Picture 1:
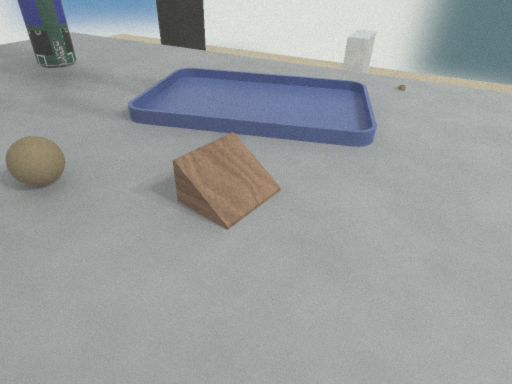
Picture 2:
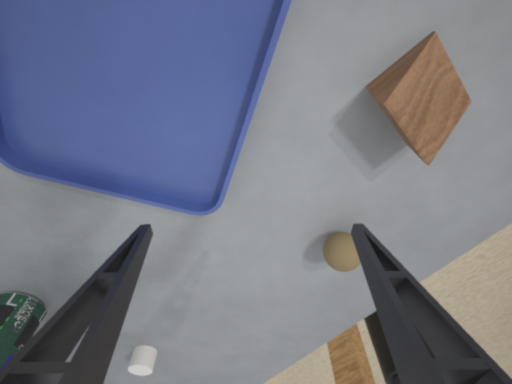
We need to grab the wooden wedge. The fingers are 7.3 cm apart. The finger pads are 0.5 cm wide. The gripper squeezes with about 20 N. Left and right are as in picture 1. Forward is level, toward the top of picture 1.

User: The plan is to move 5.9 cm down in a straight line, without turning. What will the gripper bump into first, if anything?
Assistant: Nothing
